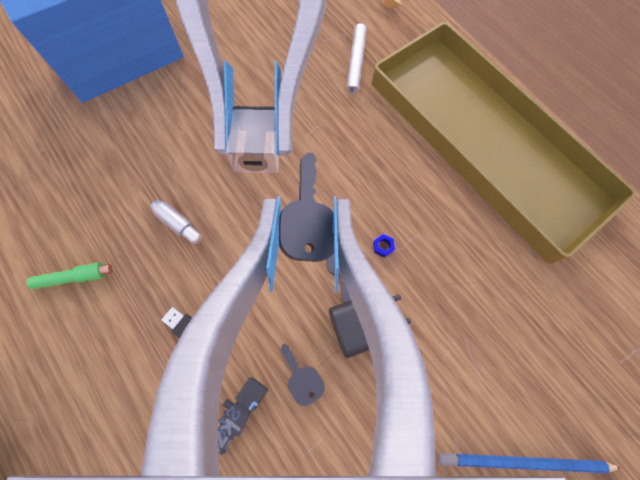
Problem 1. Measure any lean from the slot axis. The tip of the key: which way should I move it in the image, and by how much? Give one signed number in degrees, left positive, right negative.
-2°
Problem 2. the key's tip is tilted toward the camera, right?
yes
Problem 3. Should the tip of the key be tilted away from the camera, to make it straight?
Yes
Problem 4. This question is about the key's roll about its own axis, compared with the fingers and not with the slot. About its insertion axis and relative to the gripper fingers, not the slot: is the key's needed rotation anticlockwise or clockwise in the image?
anticlockwise
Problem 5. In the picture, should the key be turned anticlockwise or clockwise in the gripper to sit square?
anticlockwise
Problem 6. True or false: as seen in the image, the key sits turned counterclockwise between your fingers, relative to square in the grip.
False
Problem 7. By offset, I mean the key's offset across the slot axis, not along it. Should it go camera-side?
No.
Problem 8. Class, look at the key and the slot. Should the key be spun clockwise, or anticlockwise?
anticlockwise
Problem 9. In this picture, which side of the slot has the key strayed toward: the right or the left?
It has strayed toward the right.
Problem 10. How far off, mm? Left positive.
-24.3 mm
